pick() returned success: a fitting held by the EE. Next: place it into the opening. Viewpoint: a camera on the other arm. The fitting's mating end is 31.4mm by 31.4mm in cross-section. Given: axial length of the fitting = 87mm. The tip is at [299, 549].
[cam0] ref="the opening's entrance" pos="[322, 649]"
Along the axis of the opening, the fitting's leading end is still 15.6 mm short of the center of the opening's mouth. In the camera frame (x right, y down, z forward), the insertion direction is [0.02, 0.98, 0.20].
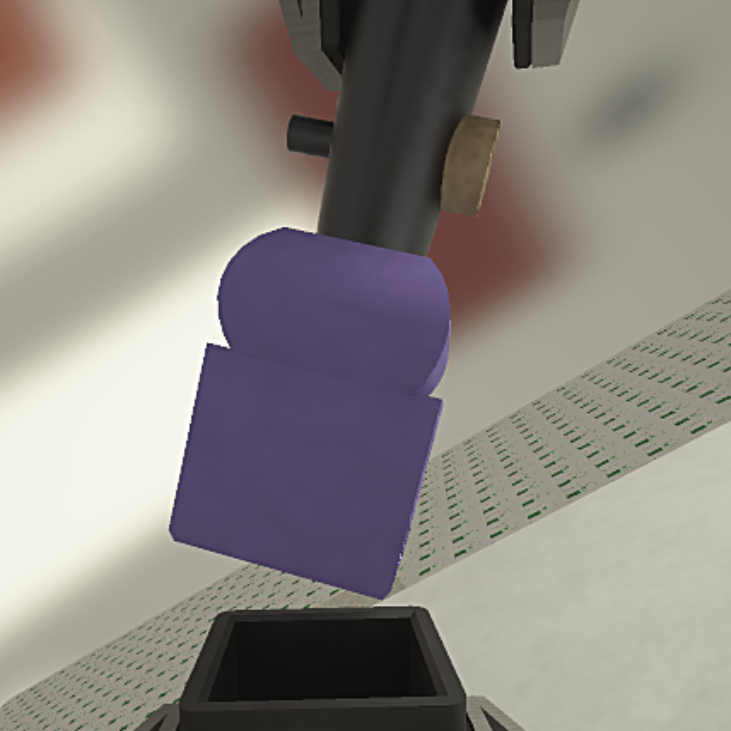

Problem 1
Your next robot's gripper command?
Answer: Tilt the fitting's rear end 14.9° left, pivoting on its tip. Roll it 10.9° counterclockwise, as seen from its rear end. Move the fitting 0.0032 m right and 0.0028 m to the near side. Then guide it straight in.
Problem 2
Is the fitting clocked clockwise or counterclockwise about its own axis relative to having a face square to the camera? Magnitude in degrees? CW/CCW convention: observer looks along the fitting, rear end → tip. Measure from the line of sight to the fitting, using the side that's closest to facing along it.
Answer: clockwise, 9.4°
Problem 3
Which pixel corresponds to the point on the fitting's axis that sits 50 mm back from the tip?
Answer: [378, 221]
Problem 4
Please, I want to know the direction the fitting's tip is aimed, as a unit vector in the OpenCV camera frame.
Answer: [-0.24, 0.96, 0.17]
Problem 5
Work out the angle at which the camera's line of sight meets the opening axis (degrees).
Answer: 67.1°
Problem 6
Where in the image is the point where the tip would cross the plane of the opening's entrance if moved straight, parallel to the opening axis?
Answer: [302, 643]
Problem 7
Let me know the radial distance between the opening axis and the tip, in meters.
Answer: 0.0043 m
